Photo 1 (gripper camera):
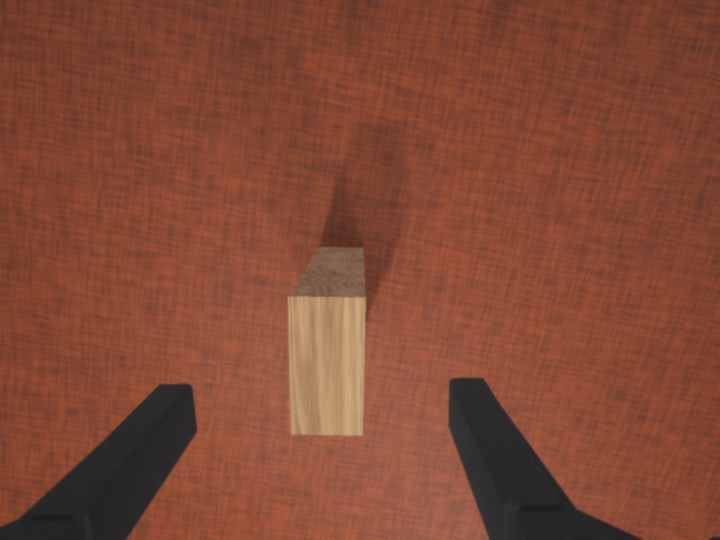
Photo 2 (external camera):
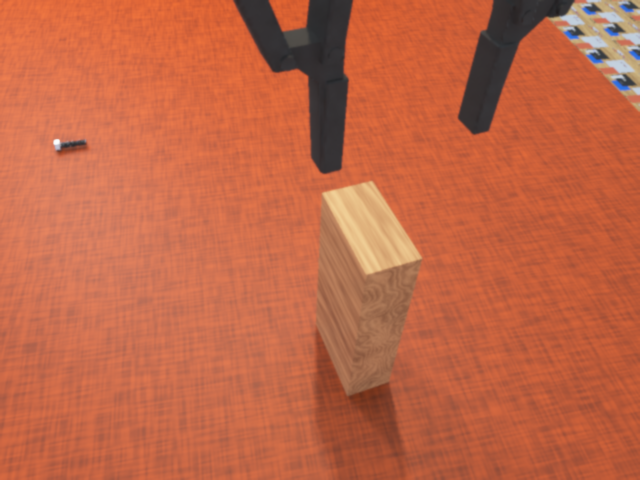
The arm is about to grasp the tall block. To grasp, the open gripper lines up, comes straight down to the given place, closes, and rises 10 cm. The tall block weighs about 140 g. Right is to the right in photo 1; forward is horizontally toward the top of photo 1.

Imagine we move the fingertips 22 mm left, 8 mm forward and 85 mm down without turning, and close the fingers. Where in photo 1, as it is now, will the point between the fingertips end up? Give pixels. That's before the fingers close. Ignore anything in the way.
[287, 283]

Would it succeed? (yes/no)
no

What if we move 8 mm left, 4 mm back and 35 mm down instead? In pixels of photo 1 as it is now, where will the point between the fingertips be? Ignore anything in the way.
[305, 357]

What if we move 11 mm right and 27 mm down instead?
[367, 358]

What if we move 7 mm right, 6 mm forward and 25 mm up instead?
[349, 450]

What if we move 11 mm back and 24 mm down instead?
[330, 397]

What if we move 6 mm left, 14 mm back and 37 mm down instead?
[315, 385]

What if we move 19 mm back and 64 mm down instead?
[337, 364]

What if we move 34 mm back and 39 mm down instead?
[334, 439]
